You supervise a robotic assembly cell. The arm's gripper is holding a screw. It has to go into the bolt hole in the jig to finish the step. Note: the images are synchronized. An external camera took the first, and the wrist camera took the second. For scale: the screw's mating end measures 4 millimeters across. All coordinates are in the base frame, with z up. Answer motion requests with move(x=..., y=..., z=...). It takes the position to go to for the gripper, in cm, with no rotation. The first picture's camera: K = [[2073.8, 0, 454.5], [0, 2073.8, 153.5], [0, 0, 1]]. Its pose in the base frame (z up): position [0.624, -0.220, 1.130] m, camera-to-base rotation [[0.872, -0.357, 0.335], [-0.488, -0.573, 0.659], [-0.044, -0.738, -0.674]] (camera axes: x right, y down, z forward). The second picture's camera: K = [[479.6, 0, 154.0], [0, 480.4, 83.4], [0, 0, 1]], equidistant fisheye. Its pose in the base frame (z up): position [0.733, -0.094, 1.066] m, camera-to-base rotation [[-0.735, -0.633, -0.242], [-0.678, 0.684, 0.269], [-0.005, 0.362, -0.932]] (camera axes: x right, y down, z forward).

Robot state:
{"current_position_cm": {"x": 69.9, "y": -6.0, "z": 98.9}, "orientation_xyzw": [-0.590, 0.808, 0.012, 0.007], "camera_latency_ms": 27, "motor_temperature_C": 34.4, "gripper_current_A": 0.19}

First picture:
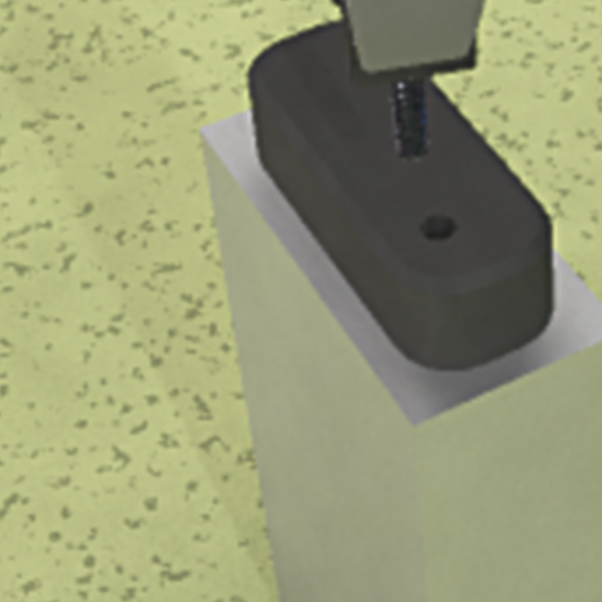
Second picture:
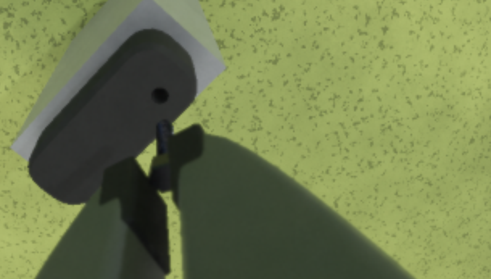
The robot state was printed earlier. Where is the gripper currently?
{"x": 69.9, "y": -6.0, "z": 98.9}

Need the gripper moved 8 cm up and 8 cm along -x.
move(x=61.9, y=-6.0, z=106.9)

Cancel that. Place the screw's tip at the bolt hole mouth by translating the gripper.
move(x=70.1, y=-6.1, z=97.6)
